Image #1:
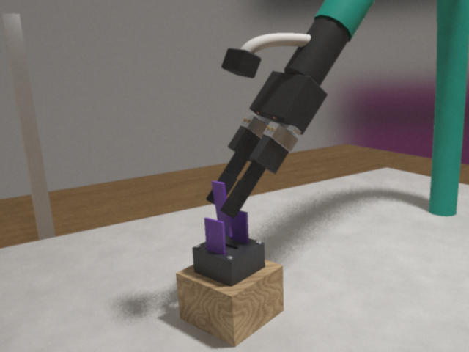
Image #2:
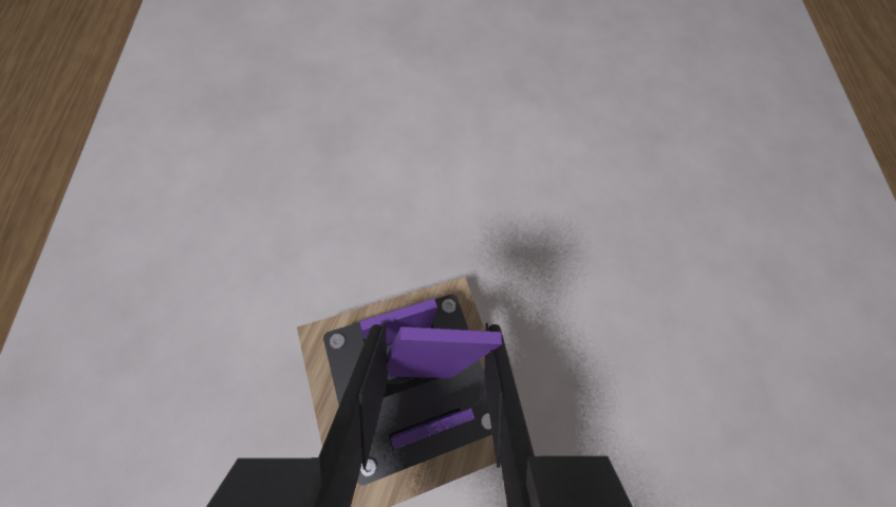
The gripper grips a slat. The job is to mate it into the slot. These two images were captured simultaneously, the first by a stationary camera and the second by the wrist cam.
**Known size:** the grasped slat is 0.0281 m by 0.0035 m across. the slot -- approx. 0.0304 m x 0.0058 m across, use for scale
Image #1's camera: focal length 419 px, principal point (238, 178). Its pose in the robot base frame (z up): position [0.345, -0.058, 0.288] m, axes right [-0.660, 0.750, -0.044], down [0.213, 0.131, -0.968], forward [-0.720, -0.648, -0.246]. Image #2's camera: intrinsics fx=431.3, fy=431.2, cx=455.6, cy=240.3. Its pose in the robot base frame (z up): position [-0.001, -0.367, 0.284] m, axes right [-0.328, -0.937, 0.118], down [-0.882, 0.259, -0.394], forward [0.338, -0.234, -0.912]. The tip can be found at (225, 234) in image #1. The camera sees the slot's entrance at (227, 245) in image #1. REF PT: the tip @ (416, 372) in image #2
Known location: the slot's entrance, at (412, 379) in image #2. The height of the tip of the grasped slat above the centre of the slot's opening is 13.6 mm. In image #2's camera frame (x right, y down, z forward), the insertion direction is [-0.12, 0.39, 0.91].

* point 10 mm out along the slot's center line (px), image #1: (227, 237)
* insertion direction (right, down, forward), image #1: [0.04, 0.97, 0.25]
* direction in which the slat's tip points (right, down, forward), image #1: [0.14, 0.98, 0.16]
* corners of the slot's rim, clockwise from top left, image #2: (375, 384), (444, 361), (448, 374), (379, 398)
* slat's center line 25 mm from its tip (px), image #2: (427, 361)
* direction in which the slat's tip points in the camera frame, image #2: [-0.24, 0.43, 0.87]
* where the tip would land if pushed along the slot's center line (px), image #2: (415, 376)
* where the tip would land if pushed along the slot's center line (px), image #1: (226, 245)
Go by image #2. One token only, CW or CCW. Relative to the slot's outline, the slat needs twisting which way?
CCW
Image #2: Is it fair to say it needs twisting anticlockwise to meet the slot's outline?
Yes
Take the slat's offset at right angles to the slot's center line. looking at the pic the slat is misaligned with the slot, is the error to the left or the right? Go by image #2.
to the right
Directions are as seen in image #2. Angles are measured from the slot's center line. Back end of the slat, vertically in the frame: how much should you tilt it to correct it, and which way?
3°, down
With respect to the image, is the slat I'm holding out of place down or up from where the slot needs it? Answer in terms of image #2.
up
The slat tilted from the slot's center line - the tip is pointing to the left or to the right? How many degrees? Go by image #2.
left, 7°
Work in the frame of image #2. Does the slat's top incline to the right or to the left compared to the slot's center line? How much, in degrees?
right, 7°
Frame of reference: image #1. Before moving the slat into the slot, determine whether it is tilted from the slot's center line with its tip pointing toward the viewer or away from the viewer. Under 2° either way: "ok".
toward
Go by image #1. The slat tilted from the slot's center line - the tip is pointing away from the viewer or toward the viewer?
toward
